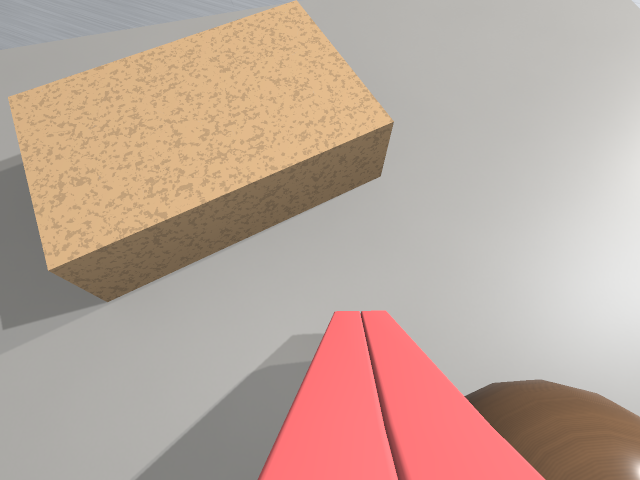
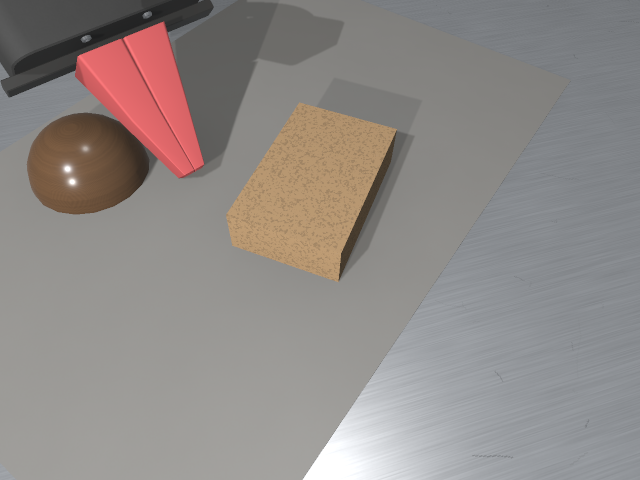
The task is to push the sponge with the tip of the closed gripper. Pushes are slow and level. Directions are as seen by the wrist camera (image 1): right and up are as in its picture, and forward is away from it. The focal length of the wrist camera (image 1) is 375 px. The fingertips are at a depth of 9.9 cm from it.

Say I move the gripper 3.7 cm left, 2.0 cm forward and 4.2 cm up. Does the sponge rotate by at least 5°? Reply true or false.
false
